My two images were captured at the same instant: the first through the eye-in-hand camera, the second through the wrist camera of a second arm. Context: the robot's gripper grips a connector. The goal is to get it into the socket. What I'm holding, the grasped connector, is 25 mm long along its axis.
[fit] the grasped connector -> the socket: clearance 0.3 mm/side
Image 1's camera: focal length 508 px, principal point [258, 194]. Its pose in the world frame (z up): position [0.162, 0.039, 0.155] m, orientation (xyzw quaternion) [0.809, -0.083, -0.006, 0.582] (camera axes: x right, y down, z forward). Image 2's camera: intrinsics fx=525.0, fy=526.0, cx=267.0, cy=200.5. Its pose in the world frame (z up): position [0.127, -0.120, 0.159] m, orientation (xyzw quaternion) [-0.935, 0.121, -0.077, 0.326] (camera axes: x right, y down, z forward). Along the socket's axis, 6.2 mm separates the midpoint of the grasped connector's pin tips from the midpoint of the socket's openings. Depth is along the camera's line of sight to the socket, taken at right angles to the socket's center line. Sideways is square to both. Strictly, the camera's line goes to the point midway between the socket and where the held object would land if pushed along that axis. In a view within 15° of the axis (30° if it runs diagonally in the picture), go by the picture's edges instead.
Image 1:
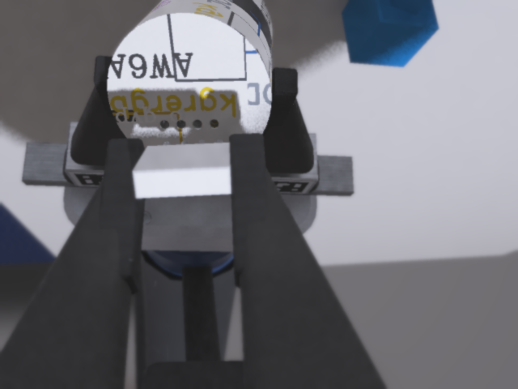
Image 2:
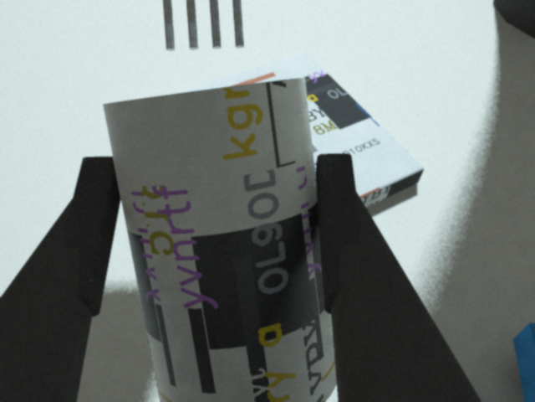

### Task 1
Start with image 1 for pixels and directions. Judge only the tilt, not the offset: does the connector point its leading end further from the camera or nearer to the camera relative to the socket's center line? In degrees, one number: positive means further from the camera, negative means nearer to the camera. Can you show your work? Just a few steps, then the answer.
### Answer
If it were straight, the connector would be seen about 27° from end-on
It's seen about 15° from end-on
Its back end leans 27 - 15 = 12° nearer to the camera, so its leading end points further from the camera
So: 12

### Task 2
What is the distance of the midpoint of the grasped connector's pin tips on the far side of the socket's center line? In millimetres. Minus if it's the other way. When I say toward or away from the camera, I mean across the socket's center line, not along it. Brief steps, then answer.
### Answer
Image 1: leading end at [193, 143], socket at [189, 124]
Image 2: leading end at [205, 48], socket at [201, 90]
Let g be the gap along the axis, d the offset away from image 1's camera, and s the offset to the right in image 1
s ≈ 2.0 mm
In image 1 it looks 3.3 mm out along the axis: 0.42 g + 0.91 d - 0.02 s = 3.3
In image 2 it looks 6.2 mm out along the axis: 1.0 g + 0.01 d = 6.2
Solving: g = 6.2 mm, d = 0.8 mm
So: 0.8

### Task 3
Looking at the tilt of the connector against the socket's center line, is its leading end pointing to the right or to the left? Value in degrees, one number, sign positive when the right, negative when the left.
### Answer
0
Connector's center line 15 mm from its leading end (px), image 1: [187, 165]
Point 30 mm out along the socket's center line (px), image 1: [162, 199]
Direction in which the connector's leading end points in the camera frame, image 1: [-0.05, -0.35, 0.94]
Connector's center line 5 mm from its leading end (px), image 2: [203, 15]
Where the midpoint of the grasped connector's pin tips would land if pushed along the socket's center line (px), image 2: [211, 89]
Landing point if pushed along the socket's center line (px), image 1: [197, 130]

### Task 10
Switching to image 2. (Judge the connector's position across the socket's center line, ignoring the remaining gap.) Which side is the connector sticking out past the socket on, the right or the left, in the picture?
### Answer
right

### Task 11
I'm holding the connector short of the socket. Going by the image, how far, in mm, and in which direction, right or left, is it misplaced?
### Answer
1.6 mm, right

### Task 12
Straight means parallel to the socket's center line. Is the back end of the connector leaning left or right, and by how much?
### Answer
Right, 5°

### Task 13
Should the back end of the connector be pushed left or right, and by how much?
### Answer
Left, 5°

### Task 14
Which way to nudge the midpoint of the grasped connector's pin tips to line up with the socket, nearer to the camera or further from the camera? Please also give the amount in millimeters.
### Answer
1.5 mm further

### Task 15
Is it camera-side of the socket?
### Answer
Yes.
